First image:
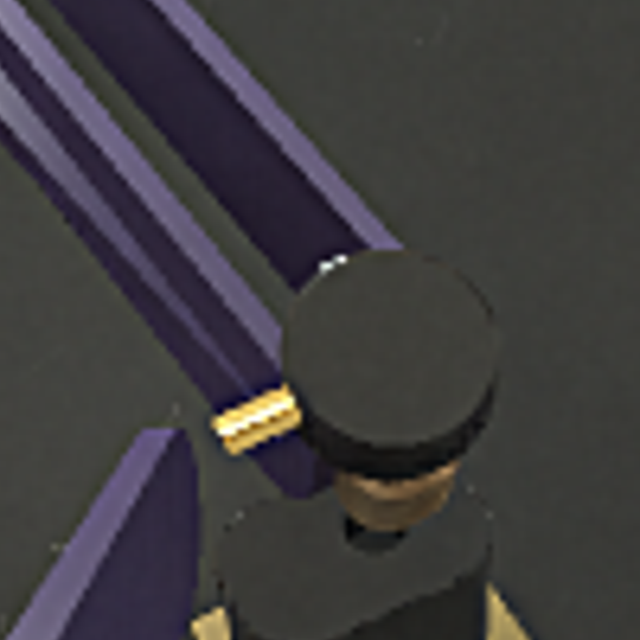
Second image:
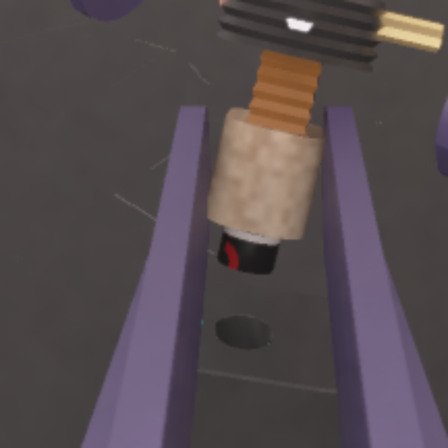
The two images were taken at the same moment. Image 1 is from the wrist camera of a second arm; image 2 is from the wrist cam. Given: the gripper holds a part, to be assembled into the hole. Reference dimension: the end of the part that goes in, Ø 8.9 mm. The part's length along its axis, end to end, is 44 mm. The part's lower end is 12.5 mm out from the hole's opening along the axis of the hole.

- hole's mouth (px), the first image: [374, 525]
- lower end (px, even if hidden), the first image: [376, 466]
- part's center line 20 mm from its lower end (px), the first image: [383, 418]
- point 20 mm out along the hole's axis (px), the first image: [369, 440]
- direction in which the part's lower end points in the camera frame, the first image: [-0.12, 0.31, 0.94]
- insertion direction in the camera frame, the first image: [-0.03, 0.60, 0.80]
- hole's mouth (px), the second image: [244, 331]
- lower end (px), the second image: [244, 265]
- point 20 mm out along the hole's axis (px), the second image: [258, 222]
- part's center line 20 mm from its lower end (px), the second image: [274, 139]
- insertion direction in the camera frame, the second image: [-0.12, 0.90, 0.42]
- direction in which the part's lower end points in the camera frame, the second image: [-0.22, 0.97, 0.11]
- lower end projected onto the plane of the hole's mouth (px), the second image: [236, 332]
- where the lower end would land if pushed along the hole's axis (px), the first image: [379, 518]
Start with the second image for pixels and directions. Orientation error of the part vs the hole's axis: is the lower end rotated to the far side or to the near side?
near side
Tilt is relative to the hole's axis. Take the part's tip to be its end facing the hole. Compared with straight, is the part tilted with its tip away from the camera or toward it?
It's tilted with its tip toward the camera.
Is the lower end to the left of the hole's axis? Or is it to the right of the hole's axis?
left
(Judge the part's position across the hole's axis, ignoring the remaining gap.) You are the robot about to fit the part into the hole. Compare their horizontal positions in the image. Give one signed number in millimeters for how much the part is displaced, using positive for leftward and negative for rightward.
+1.2 mm
